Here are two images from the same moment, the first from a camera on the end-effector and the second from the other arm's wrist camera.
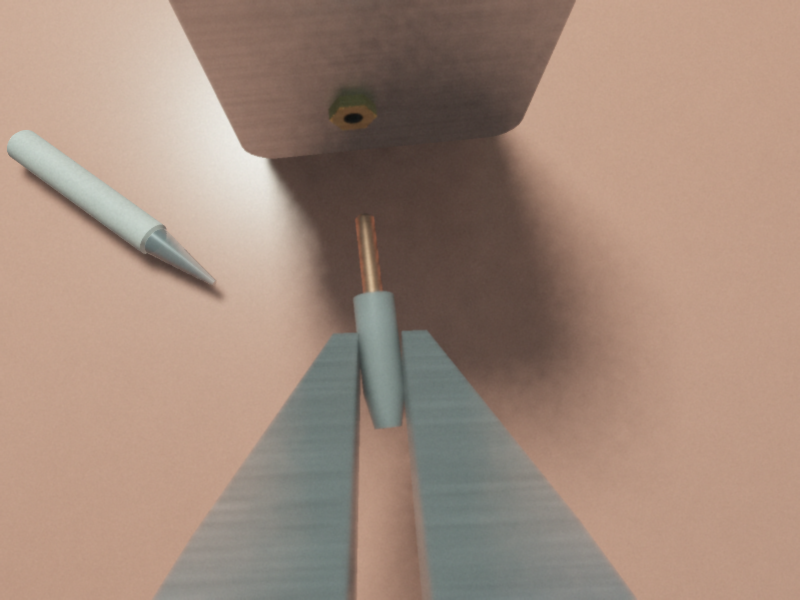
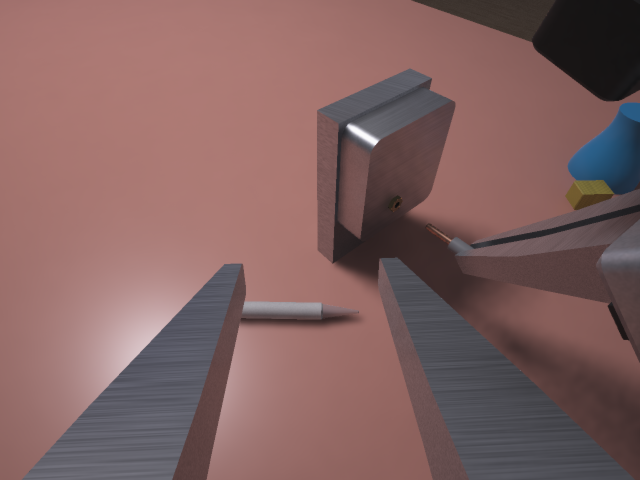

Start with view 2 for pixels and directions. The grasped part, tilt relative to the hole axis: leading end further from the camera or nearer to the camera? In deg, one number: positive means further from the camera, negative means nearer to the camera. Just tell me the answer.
0
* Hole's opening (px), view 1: [353, 118]
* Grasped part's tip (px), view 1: [364, 216]
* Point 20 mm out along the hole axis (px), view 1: [362, 200]
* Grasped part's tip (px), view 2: [427, 225]
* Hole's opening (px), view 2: [397, 204]
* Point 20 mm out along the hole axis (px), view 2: [422, 222]
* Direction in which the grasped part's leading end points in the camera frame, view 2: [-0.65, -0.57, 0.50]
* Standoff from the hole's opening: 23.7 mm
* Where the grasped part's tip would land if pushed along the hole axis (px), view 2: [397, 204]
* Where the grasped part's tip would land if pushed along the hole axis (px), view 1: [353, 117]
